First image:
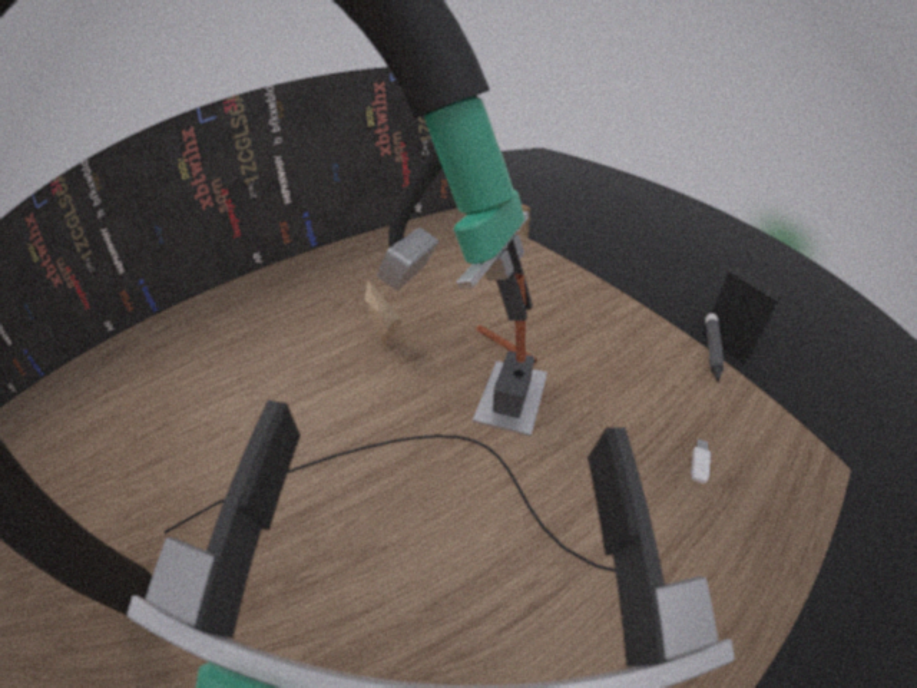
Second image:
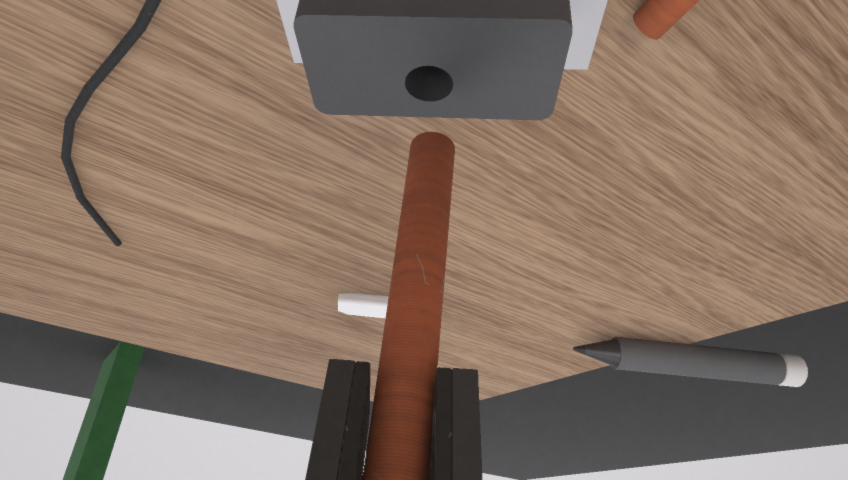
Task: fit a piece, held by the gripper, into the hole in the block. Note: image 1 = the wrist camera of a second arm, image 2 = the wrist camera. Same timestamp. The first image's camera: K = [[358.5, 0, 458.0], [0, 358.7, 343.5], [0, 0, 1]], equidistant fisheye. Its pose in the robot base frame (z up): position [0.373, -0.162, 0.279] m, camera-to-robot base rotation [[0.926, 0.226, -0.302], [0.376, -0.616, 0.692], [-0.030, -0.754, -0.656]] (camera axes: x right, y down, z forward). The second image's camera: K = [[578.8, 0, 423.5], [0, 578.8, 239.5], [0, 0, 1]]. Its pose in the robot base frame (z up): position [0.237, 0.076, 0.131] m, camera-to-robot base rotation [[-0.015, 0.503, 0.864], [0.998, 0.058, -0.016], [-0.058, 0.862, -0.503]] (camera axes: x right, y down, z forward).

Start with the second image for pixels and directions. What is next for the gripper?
Tilt the piece's rear end 2.0 degrees right and 5.6 degrees to the far side, pivoting on its tip. Shift the piece 1.7 mm left. Then push it straight in.
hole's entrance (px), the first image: (518, 373)
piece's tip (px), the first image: (521, 359)
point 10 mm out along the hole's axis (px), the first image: (519, 366)
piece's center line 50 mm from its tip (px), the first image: (519, 315)
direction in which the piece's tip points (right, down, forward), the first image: [0.13, 0.75, 0.65]
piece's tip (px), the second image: (432, 148)
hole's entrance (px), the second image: (429, 84)
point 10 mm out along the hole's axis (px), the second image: (426, 118)
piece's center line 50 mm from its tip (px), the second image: (407, 376)
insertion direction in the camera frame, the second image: [0.06, -0.86, 0.50]
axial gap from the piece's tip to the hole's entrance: 17.7 mm
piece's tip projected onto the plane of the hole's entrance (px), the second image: (436, 85)
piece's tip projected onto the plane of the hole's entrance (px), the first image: (519, 372)

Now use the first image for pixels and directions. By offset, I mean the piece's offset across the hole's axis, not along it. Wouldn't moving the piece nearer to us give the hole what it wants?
Yes

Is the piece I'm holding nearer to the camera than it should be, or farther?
It's farther than it should be.
